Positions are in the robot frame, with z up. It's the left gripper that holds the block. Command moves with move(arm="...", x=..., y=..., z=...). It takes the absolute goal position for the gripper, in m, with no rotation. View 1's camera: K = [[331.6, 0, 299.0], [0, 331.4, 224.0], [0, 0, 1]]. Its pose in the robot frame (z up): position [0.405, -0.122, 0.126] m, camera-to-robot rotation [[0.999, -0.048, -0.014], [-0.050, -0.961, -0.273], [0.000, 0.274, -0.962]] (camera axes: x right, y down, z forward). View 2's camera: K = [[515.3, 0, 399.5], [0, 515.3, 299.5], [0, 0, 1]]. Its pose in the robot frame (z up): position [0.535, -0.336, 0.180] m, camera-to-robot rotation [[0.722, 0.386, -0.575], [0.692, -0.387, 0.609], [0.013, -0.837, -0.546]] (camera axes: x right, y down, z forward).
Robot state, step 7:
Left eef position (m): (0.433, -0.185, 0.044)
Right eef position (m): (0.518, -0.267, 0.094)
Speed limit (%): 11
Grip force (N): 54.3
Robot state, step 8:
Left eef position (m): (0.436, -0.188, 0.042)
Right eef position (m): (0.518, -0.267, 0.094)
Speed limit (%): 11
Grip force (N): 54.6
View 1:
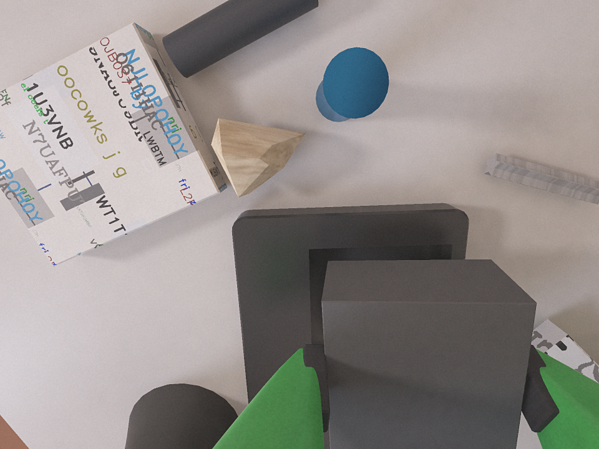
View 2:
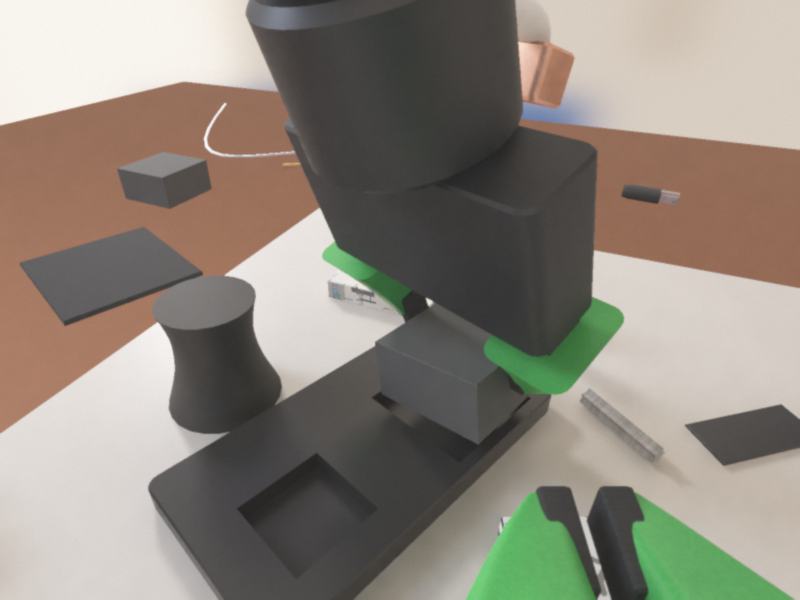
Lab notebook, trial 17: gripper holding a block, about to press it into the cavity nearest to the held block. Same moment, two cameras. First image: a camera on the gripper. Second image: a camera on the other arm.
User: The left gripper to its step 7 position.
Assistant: move(arm="left", x=0.433, y=-0.185, z=0.044)
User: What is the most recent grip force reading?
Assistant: 54.6 N
